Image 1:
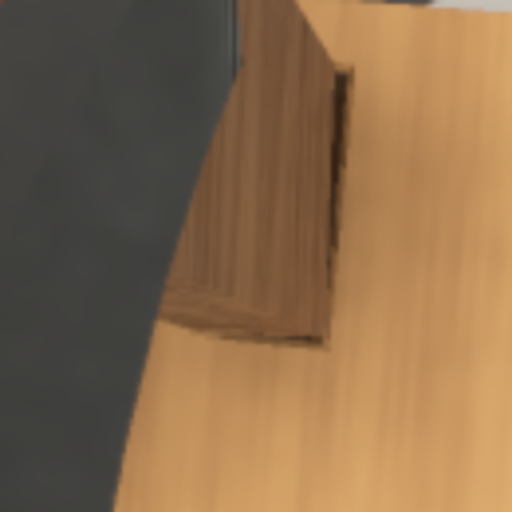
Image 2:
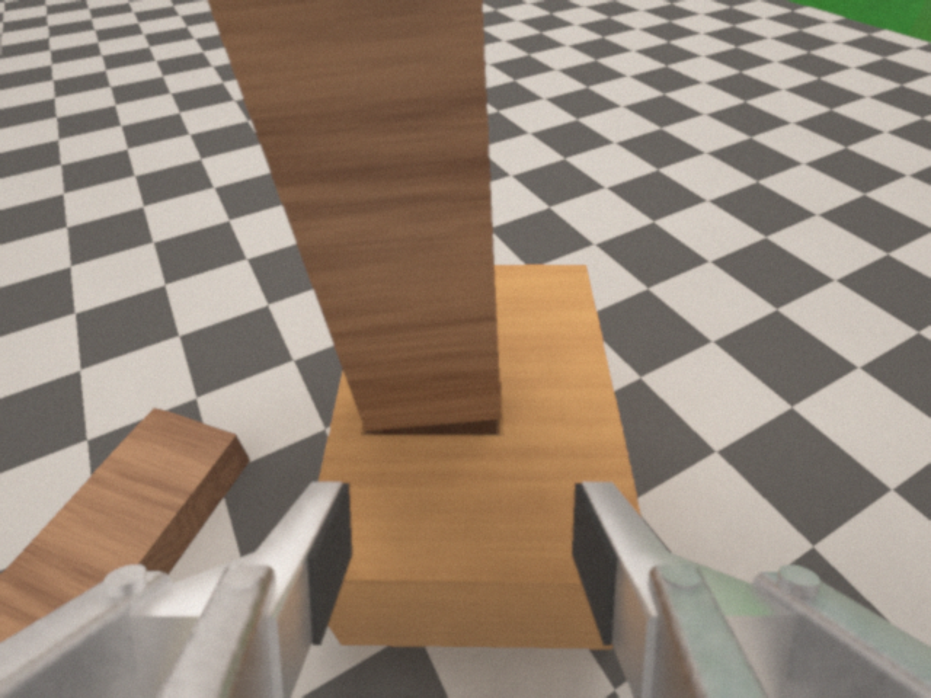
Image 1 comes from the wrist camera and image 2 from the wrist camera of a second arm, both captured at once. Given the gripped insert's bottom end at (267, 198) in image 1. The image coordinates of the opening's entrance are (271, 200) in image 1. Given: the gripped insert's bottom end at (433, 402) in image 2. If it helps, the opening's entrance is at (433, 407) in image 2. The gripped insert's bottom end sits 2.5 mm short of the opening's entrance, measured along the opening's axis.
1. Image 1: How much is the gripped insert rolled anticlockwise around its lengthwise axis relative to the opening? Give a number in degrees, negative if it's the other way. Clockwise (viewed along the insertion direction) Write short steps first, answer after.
Across its leading end, its midline runs from (262, 327) to (272, 71)
Matched to the opening, that would run from (253, 327) to (281, 72)
So it's rolled about 4° anticlockwise
=> 4
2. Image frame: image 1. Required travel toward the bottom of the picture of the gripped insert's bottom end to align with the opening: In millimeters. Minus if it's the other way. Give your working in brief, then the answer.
Leading end at (267, 198), opening at (271, 200)
Gap along the axis ≈ 2.5 mm
Pushed straight in, it lands at (270, 199)
Its miss has a component of 0.2 px toward the top of the picture
Scale that way ≈ 7.35 px/mm
Offset = 0.2 / 7.35 = 0.0 mm
=> 0.0
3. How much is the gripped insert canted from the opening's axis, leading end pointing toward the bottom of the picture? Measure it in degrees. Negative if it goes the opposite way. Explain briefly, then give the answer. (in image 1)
Leading end at (267, 198)
30 mm back along its center line: (224, 163)
If it were straight, that would be at (221, 178)
The difference has a component of 15.1 px toward the top of the picture
At about 8.45 px/mm, that's 15.1 / 8.45 = 1.8 mm
Its back end leans asin(1.8 / 30) = 3° that way, so its leading end points toward the bottom of the picture
=> 3
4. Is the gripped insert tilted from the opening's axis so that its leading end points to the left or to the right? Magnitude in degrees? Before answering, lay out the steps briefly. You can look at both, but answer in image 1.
Leading end at (267, 198)
30 mm back along its center line: (224, 163)
If it were straight, that would be at (221, 178)
The difference has a component of 2.7 px to the right
At about 8.42 px/mm, that's 2.7 / 8.42 = 0.3 mm
Its back end leans asin(0.3 / 30) = 1° that way, so its leading end points to the left
=> 1° left
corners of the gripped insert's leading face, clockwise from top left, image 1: (218, 69), (328, 72), (319, 330), (206, 325)
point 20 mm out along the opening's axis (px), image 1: (242, 187)
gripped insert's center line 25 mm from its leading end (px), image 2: (421, 340)
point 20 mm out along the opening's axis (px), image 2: (429, 360)
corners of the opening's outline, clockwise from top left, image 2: (372, 383), (498, 383), (500, 432), (364, 432)
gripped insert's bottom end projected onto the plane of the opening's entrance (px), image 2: (433, 407)
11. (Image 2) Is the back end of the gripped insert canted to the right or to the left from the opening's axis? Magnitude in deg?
3° left
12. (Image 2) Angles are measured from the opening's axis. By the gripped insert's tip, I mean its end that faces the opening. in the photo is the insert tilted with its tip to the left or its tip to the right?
right
